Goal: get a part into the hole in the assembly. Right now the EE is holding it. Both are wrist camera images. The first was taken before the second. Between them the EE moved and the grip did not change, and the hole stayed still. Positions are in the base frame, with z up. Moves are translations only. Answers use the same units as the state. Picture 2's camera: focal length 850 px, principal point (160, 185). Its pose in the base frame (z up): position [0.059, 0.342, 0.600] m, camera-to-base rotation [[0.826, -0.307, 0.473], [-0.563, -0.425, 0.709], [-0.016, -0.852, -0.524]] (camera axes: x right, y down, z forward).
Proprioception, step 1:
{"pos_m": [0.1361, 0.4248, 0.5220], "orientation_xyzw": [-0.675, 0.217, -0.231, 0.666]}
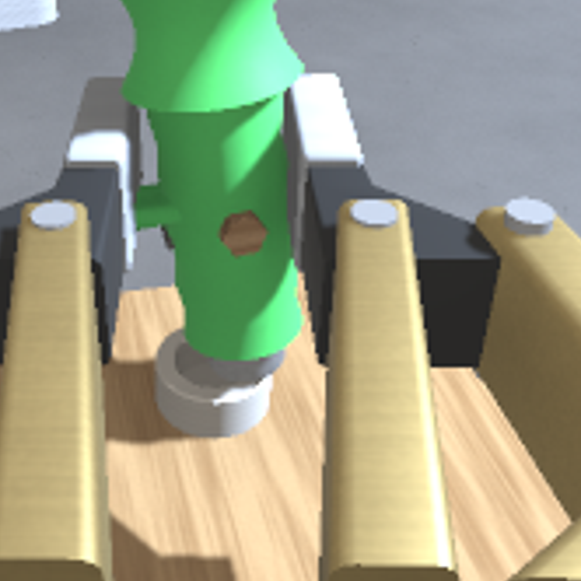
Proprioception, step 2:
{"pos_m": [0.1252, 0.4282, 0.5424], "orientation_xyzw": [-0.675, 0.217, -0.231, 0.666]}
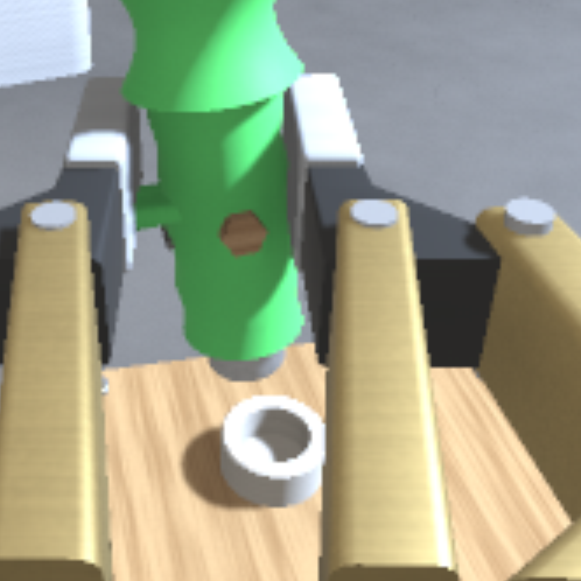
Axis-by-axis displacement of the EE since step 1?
[-0.0109, 0.0034, 0.0204]
